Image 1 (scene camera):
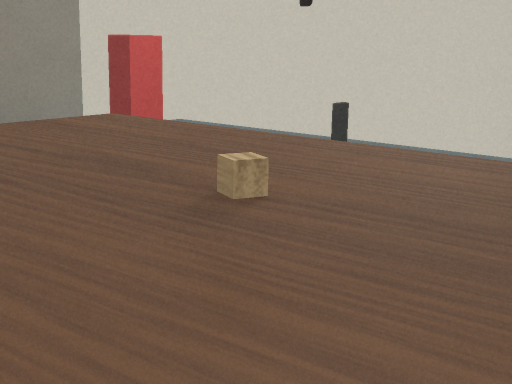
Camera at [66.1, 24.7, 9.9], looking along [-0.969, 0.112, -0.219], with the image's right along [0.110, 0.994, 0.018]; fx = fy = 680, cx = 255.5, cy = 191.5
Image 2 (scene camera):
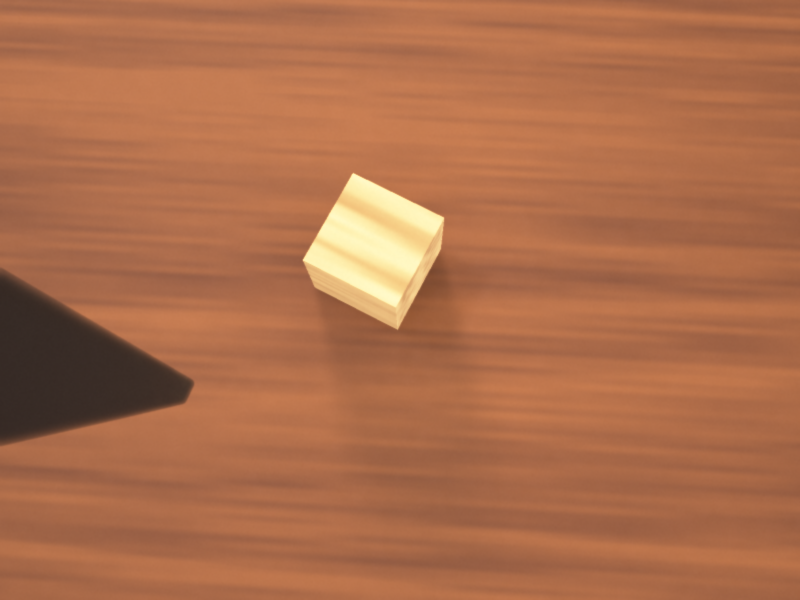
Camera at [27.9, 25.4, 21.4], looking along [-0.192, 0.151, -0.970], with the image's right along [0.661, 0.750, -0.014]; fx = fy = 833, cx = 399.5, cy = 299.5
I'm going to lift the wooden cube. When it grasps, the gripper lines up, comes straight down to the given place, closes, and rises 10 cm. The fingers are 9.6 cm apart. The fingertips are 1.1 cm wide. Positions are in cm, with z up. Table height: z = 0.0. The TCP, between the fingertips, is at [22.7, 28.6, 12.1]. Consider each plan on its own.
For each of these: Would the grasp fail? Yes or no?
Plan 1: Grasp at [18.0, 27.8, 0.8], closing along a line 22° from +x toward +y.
Yes
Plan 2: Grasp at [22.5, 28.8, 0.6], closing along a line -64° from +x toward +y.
No
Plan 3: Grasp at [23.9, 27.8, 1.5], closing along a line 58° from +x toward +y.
Yes
